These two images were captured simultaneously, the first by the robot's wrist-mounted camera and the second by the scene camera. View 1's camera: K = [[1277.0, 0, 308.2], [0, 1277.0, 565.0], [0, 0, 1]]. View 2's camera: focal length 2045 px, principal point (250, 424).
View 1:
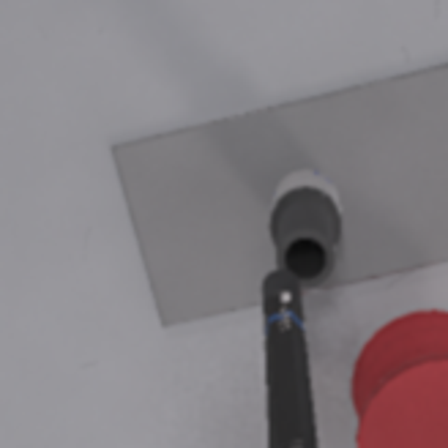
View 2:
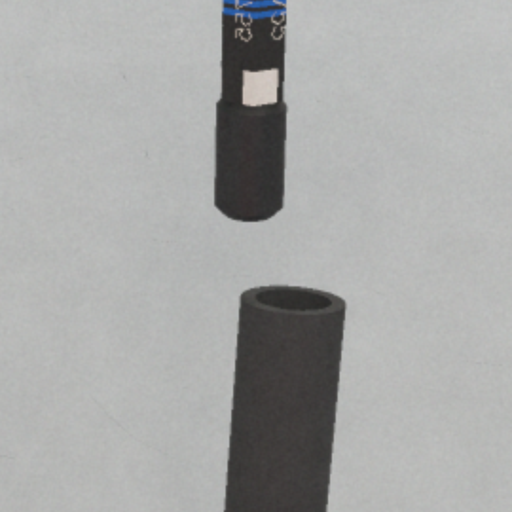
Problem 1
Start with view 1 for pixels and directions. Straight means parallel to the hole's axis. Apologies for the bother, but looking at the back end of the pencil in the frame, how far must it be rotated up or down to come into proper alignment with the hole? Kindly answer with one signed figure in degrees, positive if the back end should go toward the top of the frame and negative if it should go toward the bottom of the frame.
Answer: +7.2°
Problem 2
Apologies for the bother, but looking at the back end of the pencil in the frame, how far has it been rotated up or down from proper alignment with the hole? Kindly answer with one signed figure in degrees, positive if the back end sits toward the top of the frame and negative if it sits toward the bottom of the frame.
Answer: -7.2°
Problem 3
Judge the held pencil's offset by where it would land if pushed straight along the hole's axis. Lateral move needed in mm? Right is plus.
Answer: 4.5 mm
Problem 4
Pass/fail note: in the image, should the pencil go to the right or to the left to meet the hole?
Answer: To the right
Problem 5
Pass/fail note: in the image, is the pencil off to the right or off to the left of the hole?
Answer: Off to the left
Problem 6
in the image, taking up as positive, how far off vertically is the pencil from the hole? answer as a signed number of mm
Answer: -3.1 mm
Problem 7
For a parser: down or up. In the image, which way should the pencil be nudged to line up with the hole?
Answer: up
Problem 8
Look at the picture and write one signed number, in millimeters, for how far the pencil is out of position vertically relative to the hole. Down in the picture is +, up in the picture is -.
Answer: +3.1 mm
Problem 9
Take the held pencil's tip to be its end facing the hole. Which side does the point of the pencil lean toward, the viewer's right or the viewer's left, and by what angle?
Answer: The viewer's left, 2.6°
